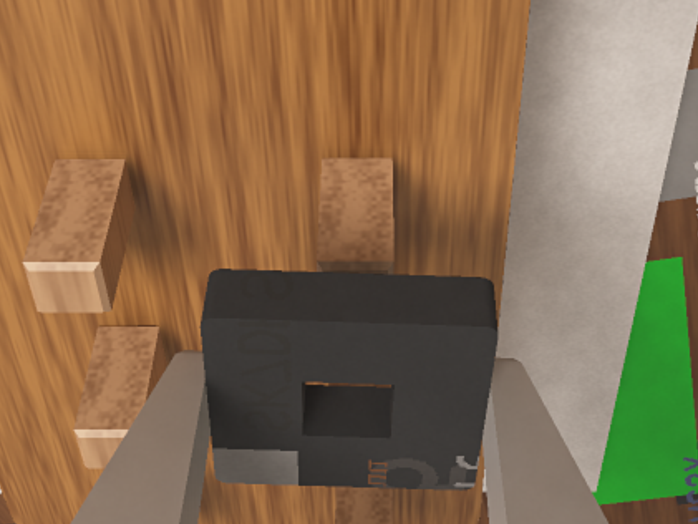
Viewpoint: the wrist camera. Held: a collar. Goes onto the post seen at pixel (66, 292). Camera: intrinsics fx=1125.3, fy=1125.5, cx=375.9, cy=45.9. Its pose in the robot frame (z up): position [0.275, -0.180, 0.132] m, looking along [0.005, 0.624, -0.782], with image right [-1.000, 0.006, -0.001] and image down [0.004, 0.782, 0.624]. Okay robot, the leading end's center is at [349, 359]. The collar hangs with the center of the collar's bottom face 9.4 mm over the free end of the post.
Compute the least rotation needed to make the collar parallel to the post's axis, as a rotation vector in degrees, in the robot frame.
[-1, -1, 0]
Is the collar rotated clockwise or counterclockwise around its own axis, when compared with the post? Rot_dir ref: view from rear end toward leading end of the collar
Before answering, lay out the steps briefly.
Across its leading end, its midline runs from [215, 355] to [482, 363]
Matched to the post, that would run from [216, 358] to [482, 360]
So it's rolled about 2° clockwise
Final answer: Clockwise
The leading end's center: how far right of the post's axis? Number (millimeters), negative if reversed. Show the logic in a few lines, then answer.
Leading end at [349, 359], post at [66, 292]
Gap along the axis ≈ 9.4 mm
Pushed straight on, it lands at [350, 292]
Its miss has a component of 281.2 px right
Scale that way ≈ 8.53 px/mm
Offset = 281.2 / 8.53 = 33.0 mm
Final answer: 33.0
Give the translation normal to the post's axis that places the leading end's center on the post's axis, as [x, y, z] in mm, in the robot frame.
[33.5, -0.3, 0.0]
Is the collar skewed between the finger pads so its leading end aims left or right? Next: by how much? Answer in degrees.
Right, 1°
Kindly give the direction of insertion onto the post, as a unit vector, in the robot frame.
[0.00, 0.00, -1.00]
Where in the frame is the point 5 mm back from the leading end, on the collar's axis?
[347, 398]
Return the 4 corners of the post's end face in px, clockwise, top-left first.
[28, 271], [93, 270], [103, 312], [40, 312]
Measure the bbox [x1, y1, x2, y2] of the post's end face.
[28, 270, 103, 312]
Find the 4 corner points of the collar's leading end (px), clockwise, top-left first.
[207, 266], [495, 275], [471, 440], [222, 432]
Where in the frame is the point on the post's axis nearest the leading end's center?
[48, 359]
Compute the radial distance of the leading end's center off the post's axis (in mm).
33.5 mm
